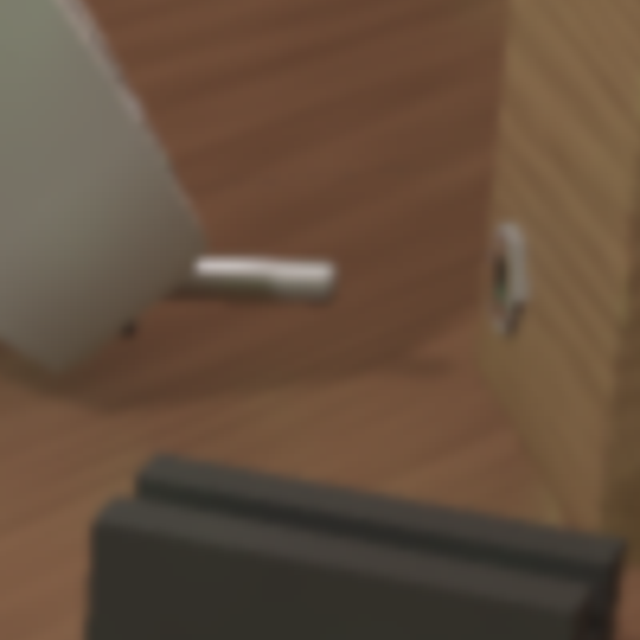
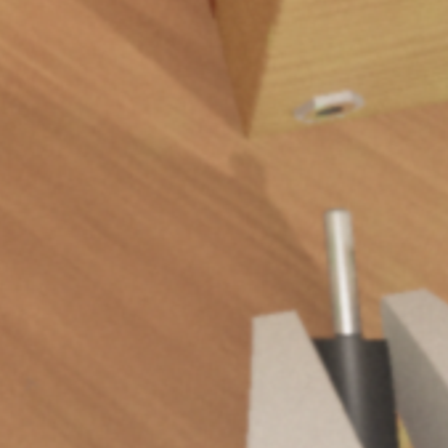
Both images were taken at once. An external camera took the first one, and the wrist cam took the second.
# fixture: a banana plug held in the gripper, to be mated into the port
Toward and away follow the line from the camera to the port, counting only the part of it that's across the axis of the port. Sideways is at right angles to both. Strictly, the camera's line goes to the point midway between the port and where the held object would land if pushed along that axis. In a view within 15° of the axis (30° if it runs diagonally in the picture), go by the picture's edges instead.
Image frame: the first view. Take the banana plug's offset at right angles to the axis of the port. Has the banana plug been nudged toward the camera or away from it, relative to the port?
Away from it

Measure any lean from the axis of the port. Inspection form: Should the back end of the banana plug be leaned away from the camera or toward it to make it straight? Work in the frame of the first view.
The back end should be leaned 10° toward the camera.
